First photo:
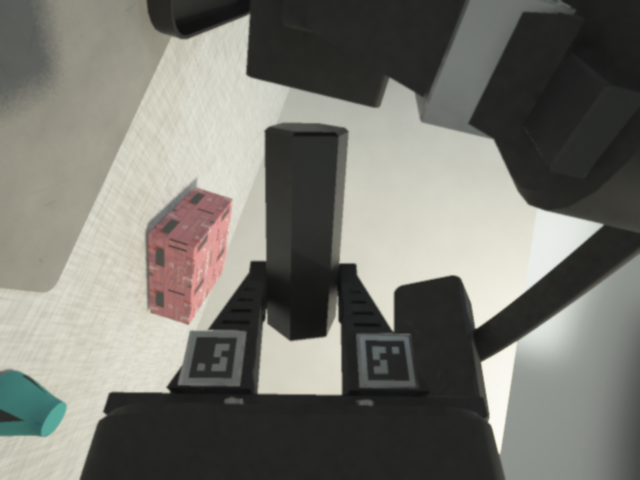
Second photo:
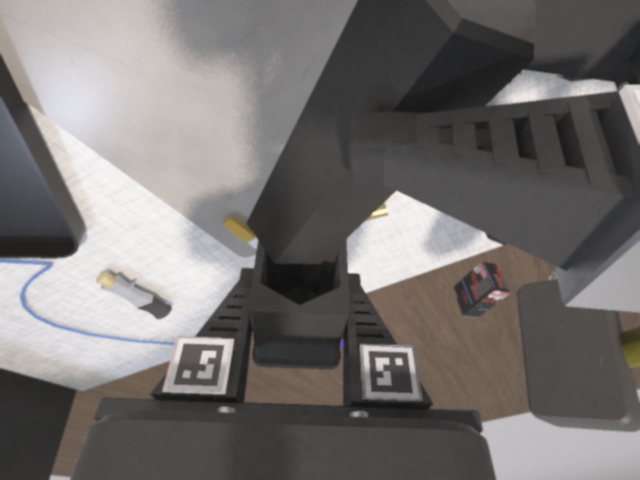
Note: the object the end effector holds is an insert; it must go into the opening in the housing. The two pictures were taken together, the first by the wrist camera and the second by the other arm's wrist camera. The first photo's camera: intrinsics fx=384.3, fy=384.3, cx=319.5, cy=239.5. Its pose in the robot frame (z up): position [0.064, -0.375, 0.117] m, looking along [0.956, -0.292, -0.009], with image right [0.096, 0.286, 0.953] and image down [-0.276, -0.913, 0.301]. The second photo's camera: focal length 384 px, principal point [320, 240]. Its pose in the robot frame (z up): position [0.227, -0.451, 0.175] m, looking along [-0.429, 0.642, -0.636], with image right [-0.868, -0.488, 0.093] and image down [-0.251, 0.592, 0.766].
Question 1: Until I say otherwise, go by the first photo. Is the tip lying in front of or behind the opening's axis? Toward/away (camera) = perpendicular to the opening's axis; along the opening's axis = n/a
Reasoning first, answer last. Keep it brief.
The first photo: tip at [307, 126], opening at [319, 71]
The second photo: tip at [291, 227], opening at [301, 265]
Let g be the gap along the axis, d the offset away from the first photo's camera, and s the offset to the right in the first photo
s ≈ -0.3 mm
In the first photo it looks 16.1 mm out along the axis: 0.94 g - 0.33 d = 16.1
In the second photo it looks -3.4 mm across the axis (right is positive): -1.0 d - 0.04 s = -3.4
Solving: g = 18.3 mm, d = 3.4 mm
Final answer: Behind
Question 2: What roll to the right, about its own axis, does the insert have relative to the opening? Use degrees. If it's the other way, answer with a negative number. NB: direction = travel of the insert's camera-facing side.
17
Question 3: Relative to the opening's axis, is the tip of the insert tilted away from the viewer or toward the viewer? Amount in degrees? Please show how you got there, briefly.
Tip at [307, 126]
50 mm back along its center line: [303, 269]
If it were straight, that would be at [285, 241]
The difference has a component of 31.5 px toward the viewer
At about 1.88 px/mm, that's 31.5 / 1.88 = 16.8 mm
Its rear end leans asin(16.8 / 50) = 20° that way, so its tip points away from the viewer
Final answer: 20 deg away
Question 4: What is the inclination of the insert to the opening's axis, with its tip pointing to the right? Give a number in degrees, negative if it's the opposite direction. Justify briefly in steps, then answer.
Tip at [307, 126]
50 mm back along its center line: [303, 269]
If it were straight, that would be at [285, 241]
The difference has a component of 21.8 px to the right
At about 2.64 px/mm, that's 21.8 / 2.64 = 8.3 mm
Its rear end leans asin(8.3 / 50) = 10° that way, so its tip points to the left
Final answer: -10
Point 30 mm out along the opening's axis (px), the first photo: [301, 164]
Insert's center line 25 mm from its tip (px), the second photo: [326, 179]
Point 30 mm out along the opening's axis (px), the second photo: [304, 200]
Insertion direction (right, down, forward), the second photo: [-0.07, 0.63, 0.78]
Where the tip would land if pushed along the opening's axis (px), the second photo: [291, 264]
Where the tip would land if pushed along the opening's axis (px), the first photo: [319, 66]
